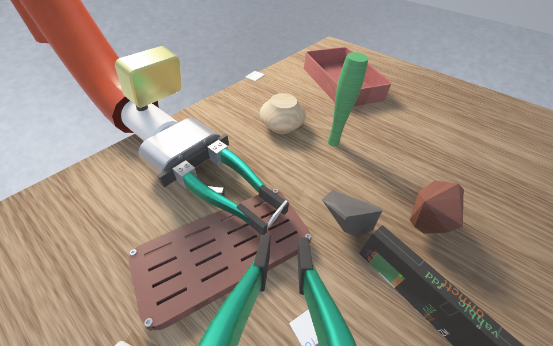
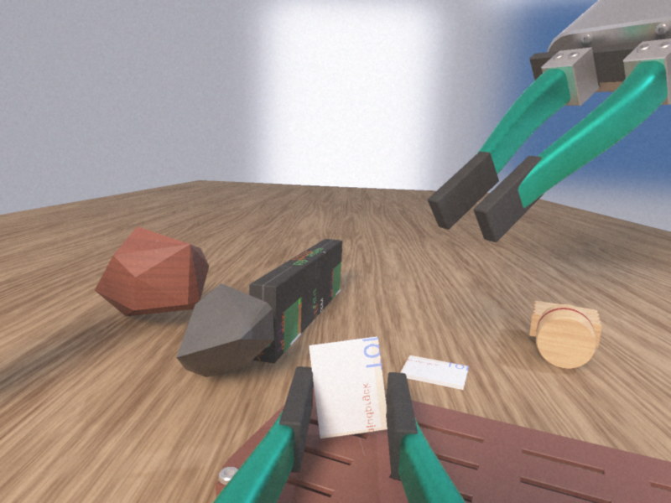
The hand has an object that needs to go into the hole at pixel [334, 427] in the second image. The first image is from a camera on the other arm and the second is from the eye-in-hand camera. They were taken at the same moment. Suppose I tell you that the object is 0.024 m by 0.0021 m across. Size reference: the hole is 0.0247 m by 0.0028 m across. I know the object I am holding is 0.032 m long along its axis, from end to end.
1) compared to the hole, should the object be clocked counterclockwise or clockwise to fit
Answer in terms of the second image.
clockwise

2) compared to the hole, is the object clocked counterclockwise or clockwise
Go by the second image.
counterclockwise

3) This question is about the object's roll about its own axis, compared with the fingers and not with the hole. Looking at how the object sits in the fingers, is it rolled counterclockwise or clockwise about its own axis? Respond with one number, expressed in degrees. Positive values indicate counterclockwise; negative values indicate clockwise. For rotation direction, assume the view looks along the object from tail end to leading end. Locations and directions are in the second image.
6

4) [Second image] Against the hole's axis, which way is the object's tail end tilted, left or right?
Left

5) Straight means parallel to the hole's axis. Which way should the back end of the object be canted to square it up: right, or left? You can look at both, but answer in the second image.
It should be canted right.

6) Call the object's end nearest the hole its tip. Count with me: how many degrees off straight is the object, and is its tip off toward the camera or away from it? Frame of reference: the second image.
13 degrees, toward the camera.

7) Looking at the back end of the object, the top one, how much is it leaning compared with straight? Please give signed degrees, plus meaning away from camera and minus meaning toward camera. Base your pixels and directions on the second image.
+13°

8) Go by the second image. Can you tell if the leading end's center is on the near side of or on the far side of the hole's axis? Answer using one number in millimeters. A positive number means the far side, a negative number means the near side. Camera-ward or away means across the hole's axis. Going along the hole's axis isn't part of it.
-6

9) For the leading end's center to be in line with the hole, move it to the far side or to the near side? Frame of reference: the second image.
Far side
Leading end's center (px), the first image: x=270, y=224
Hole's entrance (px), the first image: x=278, y=224
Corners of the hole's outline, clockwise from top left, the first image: x=267, y=228, x=288, y=218, x=289, y=220, x=269, y=230
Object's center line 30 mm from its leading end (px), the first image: x=279, y=209
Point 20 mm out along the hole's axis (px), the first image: x=279, y=213
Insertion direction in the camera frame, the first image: [-0.05, 0.67, 0.74]
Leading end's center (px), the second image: x=354, y=433
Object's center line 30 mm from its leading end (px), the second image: x=344, y=347
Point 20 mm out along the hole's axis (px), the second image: x=337, y=376
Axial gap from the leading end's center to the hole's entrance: 2 mm
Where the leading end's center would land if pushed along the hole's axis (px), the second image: x=354, y=438
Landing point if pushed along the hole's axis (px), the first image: x=270, y=225

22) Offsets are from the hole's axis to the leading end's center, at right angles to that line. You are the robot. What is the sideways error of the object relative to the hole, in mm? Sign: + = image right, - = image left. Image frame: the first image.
-9 mm

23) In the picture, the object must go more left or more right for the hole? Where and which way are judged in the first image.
More right
